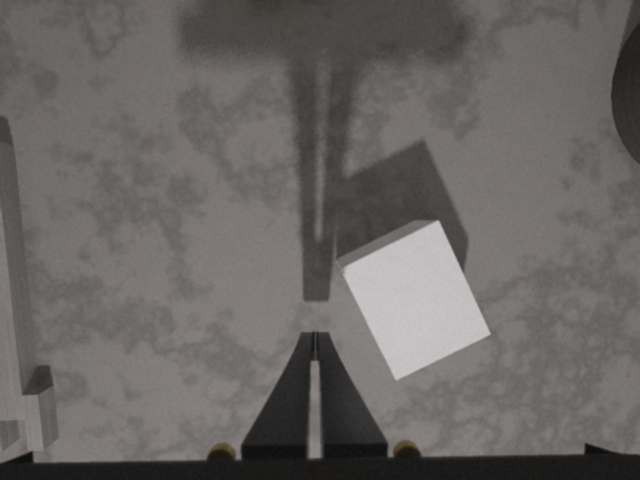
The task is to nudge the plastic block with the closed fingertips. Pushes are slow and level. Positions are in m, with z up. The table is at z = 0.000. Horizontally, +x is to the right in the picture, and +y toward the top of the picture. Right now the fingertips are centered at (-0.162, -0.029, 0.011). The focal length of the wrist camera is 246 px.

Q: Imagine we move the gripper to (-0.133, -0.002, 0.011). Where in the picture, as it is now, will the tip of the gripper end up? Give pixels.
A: (372, 285)

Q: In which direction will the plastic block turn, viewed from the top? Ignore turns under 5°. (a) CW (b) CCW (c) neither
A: a

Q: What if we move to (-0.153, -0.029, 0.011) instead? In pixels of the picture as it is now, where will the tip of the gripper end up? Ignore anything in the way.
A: (332, 335)

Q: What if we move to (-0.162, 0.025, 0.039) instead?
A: (314, 236)

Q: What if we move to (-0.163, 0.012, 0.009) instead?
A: (313, 258)

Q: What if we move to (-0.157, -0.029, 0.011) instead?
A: (325, 335)

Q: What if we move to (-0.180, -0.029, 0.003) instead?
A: (283, 329)
